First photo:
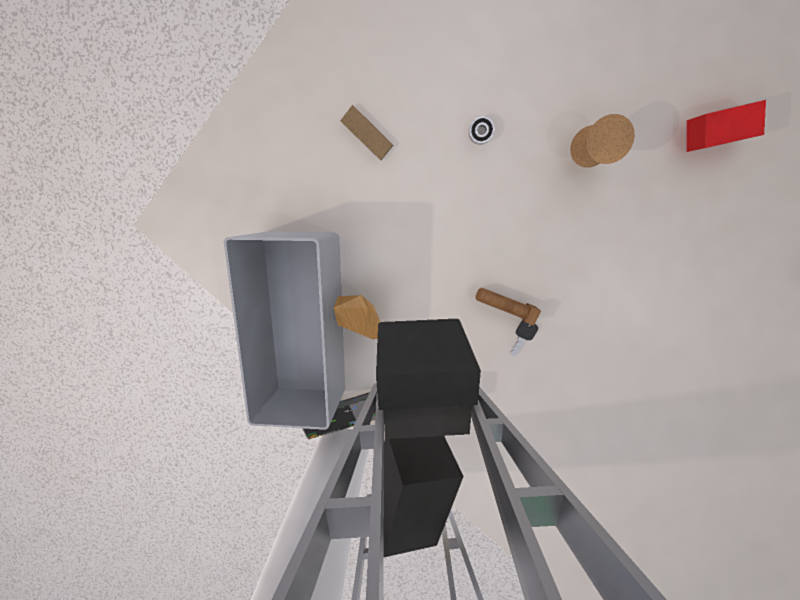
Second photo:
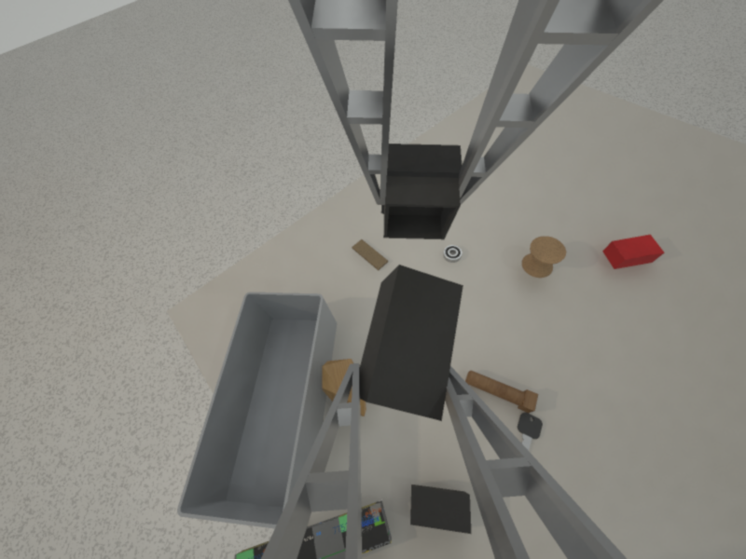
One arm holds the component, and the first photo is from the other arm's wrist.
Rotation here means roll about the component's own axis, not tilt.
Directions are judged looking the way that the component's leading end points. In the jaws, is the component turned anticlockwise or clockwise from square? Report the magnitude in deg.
Clockwise, 14°
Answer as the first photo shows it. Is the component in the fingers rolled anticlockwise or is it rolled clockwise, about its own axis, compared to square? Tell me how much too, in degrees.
Anticlockwise, 14°
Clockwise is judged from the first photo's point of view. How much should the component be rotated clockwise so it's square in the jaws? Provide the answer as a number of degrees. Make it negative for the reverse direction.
14
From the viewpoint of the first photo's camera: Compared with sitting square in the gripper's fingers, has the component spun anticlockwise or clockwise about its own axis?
Anticlockwise
